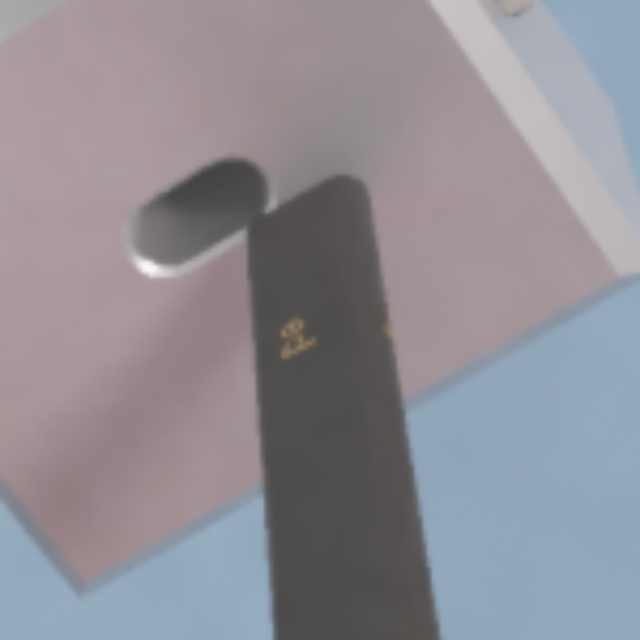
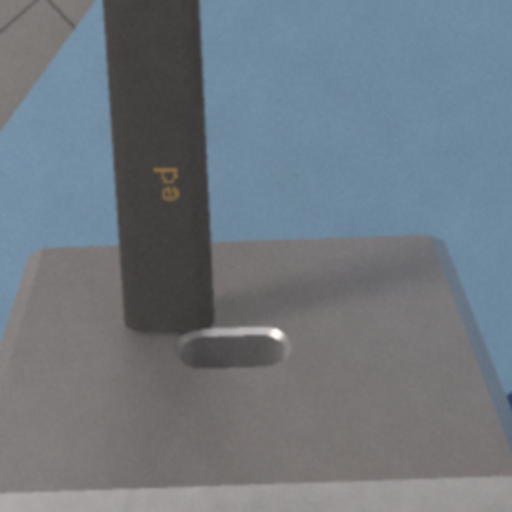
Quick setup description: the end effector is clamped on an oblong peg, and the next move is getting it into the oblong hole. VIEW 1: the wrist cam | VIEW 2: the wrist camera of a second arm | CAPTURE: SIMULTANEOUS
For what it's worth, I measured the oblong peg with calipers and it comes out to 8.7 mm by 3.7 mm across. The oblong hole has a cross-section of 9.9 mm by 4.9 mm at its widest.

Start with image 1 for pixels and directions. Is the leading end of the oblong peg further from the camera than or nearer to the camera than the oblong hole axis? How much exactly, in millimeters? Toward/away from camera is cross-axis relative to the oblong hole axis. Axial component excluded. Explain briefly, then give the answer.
Image 1: tip at (307, 216), oblong hole at (199, 217)
Image 2: tip at (169, 323), oblong hole at (232, 347)
Let g be the gap along the axis, d the offset away from image 1's camera, and s the offset to the right in image 1
s ≈ 6.9 mm
In image 1 it looks -0.5 mm out along the axis: 0.47 g + 0.88 d - 0.04 s = -0.5
In image 2 it looks 2.4 mm out along the axis: 0.81 g + 0.48 d + 0.34 s = 2.4
Solving: g = 0.3 mm, d = -0.4 mm
Answer: 0.4 mm nearer

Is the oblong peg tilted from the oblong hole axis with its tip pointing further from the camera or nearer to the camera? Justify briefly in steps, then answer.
If it were straight, the oblong peg would be seen about 28° from end-on
It's seen about 32° from end-on
Its back end leans 32 - 28 = 4° further from the camera, so its tip points nearer to the camera
Answer: Nearer

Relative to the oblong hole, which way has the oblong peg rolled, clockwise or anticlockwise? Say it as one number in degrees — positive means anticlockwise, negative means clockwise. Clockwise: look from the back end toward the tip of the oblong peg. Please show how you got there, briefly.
Across its tip, its midline runs from (250, 247) to (365, 184)
Matched to the oblong hole, that would run from (251, 249) to (363, 182)
So it's rolled about 2° clockwise
Answer: -2

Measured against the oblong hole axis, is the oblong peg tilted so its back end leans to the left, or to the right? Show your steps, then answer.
Tip at (307, 216)
30 mm back along its center line: (342, 520)
If it were straight, that would be at (311, 487)
The difference has a component of 31.8 px to the right
At about 18.99 px/mm, that's 31.8 / 18.99 = 1.7 mm
Its back end leans asin(1.7 / 30) = 3° that way, so its tip points to the left
Answer: Right
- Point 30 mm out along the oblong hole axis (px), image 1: (179, 488)
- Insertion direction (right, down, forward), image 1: [-0.01, -0.30, 0.95]
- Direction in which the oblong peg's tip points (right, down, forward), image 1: [-0.06, -0.37, 0.93]
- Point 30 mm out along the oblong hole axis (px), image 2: (220, 41)
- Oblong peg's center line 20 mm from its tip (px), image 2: (158, 124)
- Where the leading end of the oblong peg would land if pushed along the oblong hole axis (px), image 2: (169, 325)
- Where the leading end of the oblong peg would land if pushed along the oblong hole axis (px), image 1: (307, 213)

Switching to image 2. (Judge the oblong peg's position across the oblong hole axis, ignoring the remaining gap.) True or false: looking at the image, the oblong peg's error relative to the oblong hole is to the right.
False

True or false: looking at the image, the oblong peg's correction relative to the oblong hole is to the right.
True

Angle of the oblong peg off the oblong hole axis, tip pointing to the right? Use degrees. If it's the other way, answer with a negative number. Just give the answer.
0
